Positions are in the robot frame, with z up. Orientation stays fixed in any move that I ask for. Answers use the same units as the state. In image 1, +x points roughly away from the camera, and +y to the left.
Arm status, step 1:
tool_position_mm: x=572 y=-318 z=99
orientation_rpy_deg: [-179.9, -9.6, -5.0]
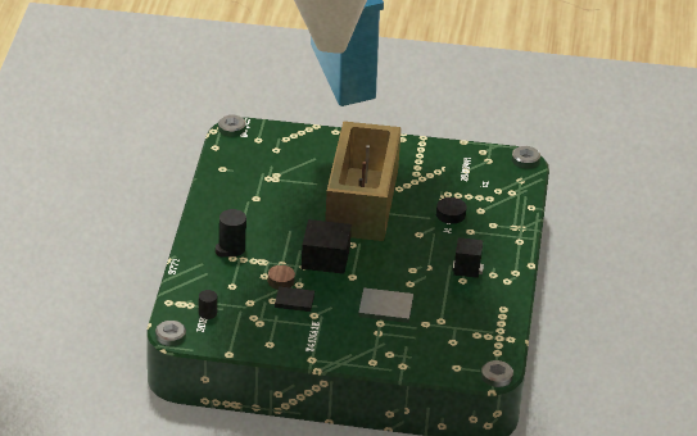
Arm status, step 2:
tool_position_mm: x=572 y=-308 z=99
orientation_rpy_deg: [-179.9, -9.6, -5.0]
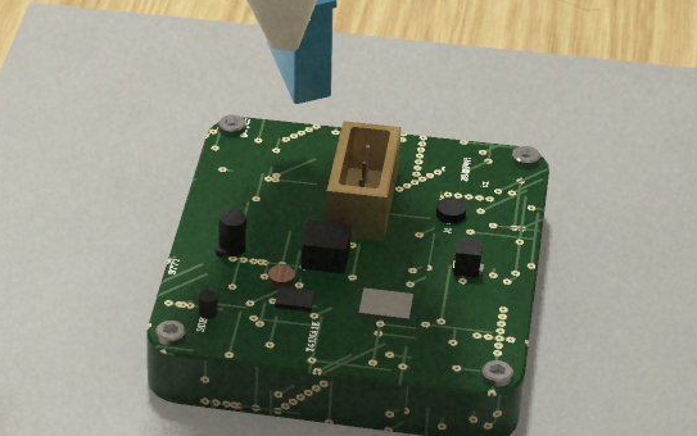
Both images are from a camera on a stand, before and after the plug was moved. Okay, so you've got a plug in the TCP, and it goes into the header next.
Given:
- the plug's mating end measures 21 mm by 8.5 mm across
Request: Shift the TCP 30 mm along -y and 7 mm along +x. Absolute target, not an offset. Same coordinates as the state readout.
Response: x=579 y=-338 z=99

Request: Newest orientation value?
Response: [-179.9, -9.6, -5.0]
